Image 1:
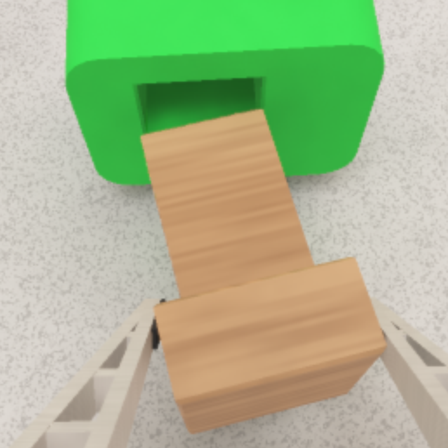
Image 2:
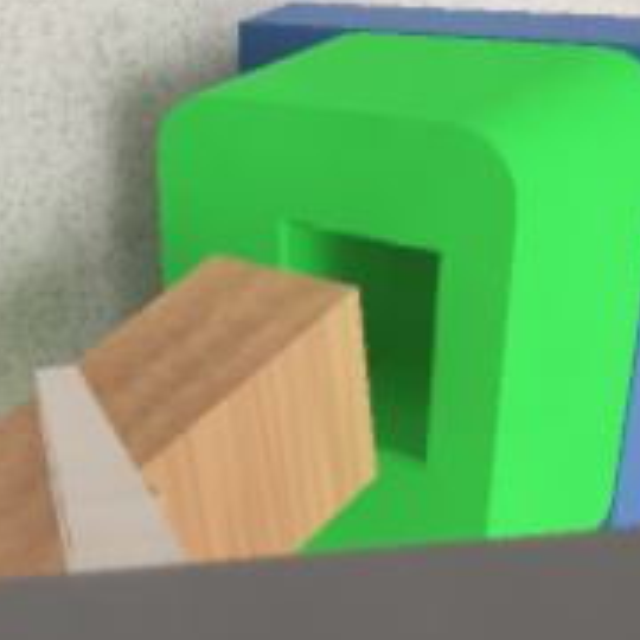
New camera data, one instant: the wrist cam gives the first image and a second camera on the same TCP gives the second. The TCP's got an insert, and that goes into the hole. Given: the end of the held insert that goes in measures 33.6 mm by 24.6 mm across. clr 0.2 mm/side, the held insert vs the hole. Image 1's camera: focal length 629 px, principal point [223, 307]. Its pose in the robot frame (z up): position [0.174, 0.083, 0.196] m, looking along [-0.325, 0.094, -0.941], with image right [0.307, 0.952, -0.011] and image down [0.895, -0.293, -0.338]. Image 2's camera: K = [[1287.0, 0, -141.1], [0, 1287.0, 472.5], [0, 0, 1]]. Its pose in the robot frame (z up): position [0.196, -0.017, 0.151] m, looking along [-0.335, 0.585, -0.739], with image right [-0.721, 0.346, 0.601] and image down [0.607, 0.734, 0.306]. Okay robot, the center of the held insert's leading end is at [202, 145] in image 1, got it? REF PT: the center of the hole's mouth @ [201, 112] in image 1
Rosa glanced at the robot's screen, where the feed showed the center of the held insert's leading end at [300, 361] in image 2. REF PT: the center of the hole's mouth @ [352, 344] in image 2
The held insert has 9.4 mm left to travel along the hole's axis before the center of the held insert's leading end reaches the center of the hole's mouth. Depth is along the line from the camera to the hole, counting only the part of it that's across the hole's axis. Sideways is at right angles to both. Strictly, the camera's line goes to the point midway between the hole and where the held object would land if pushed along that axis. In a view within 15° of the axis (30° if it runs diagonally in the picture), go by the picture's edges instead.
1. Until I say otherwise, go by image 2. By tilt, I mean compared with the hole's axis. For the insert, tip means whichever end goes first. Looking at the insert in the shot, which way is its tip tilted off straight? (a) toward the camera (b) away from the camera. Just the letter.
a
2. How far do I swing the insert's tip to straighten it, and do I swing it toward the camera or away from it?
7°, away from the camera
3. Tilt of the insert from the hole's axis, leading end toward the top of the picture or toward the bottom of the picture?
up
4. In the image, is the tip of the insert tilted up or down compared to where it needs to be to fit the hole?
up
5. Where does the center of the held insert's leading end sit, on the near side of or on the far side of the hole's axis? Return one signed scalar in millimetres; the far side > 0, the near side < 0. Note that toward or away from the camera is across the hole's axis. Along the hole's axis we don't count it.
2
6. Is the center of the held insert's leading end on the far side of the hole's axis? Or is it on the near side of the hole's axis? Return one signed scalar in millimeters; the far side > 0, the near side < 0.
2
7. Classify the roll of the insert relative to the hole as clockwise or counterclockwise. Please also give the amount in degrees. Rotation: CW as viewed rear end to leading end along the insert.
0°
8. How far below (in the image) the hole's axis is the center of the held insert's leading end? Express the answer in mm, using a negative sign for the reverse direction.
-2
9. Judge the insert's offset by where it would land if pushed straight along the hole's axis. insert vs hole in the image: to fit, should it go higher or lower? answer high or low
low
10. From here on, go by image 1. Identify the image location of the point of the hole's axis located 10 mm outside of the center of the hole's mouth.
[203, 141]
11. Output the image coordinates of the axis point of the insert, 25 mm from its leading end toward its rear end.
[224, 221]
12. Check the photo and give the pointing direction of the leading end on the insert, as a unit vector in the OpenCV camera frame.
[-0.25, -0.91, 0.32]
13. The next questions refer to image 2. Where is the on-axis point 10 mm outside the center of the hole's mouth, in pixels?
[312, 368]
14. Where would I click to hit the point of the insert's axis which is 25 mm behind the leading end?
[193, 452]
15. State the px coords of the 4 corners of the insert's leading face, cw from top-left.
[226, 258], [356, 288], [373, 462], [253, 421]
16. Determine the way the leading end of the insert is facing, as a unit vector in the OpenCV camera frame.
[0.74, -0.56, 0.36]
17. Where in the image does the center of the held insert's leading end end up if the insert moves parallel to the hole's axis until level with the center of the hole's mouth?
[338, 338]
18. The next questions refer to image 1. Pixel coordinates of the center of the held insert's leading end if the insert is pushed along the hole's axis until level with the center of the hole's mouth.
[201, 117]
